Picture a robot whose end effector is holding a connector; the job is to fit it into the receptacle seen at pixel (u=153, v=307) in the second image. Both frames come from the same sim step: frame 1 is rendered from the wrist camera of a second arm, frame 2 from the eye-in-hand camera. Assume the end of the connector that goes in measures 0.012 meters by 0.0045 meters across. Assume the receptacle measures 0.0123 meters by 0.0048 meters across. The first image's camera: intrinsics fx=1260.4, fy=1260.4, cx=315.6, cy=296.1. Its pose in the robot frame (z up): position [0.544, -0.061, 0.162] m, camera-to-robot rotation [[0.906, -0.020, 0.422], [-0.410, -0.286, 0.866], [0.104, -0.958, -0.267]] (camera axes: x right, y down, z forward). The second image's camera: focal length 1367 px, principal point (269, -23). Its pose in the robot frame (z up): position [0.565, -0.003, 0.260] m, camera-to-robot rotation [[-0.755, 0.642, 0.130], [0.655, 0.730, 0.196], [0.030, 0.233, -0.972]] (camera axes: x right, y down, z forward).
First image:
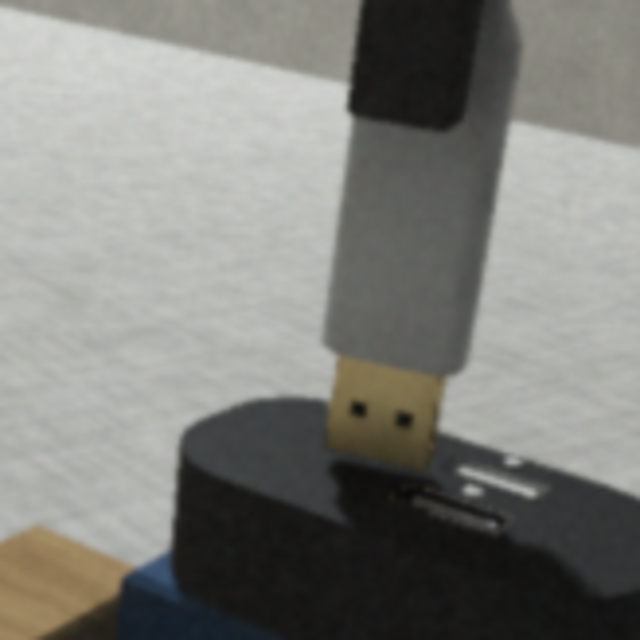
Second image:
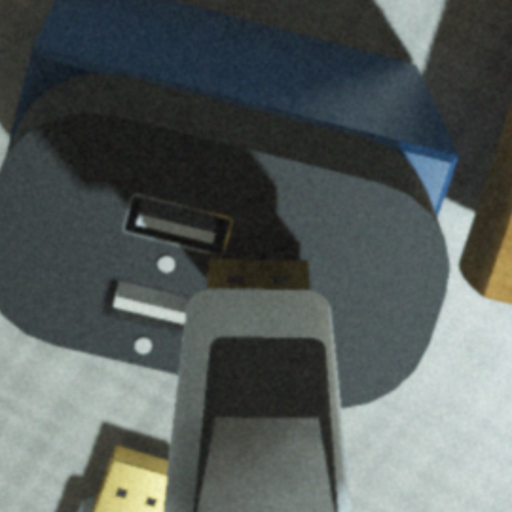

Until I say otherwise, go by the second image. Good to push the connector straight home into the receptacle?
No. Twist the connector 15° clockwise, as seen from its rear end. Move the connector 12.7 mm left and 5.5 mm away from the camera. Then push it straight in.
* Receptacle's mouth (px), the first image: (494, 477)
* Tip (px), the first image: (378, 454)
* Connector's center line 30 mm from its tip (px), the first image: (418, 198)
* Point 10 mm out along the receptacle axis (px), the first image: (507, 396)
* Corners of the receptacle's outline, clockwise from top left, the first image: (438, 467), (456, 456), (552, 487), (536, 500)
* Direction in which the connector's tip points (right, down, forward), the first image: [-0.13, 0.95, 0.27]
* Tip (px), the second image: (258, 275)
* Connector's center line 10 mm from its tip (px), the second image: (258, 314)
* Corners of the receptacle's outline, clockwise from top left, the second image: (110, 278), (207, 302), (196, 336), (100, 312)
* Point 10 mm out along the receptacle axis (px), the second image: (149, 347)
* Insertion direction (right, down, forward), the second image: [-0.03, -0.23, 0.97]
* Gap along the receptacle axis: 1.9 mm
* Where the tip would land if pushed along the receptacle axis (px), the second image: (258, 268)
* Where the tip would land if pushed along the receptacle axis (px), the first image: (376, 470)

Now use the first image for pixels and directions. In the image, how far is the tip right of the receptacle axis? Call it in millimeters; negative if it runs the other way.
-13.5

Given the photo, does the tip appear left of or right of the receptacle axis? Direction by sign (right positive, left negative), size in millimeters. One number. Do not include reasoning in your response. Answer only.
-13.5
